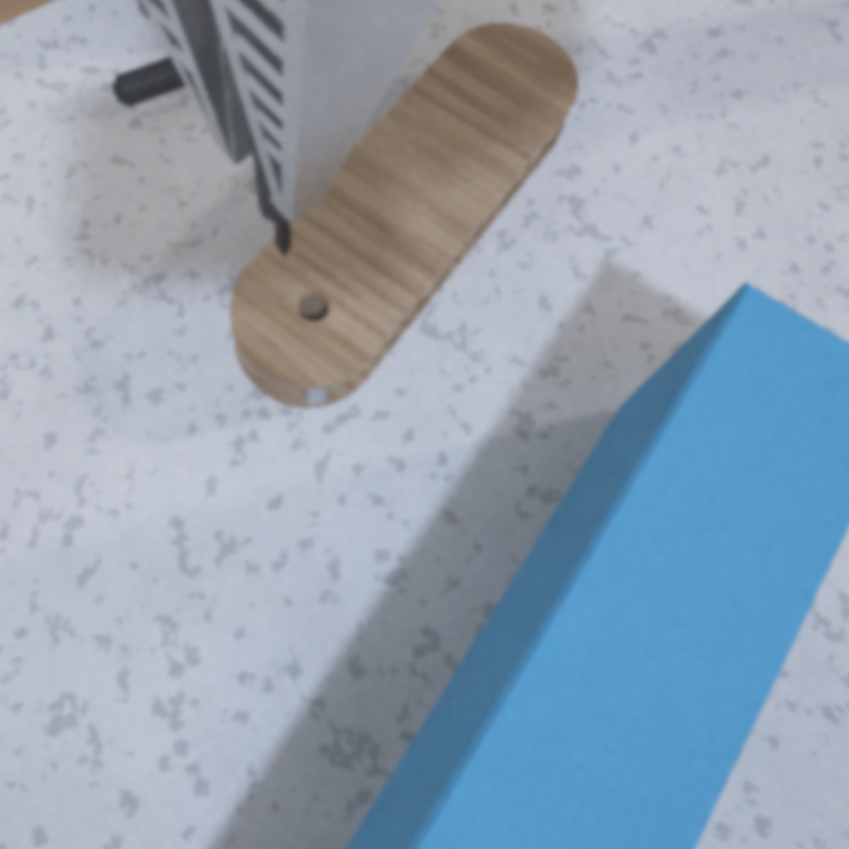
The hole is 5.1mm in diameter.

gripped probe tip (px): [284, 255]
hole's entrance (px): [313, 306]
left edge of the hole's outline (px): [297, 306]
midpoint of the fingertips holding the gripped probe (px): [267, 174]
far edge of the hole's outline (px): [313, 291]
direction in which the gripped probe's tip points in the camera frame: [0.02, 0.48, 0.87]
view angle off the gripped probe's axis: 29°
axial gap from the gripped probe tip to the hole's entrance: 6.1 mm
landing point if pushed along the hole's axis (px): [285, 272]
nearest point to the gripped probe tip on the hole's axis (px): [314, 290]

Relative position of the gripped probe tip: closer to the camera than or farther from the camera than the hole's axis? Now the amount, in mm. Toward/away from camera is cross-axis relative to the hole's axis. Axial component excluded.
6.1 mm farther

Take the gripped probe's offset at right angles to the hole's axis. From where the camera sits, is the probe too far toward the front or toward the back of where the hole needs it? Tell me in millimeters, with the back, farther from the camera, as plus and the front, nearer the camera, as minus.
+6.1 mm

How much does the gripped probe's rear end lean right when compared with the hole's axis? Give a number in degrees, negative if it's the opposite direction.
-1

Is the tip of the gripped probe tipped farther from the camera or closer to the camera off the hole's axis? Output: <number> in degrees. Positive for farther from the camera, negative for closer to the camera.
-3

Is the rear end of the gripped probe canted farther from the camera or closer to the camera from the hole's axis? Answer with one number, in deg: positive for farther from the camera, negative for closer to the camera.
3
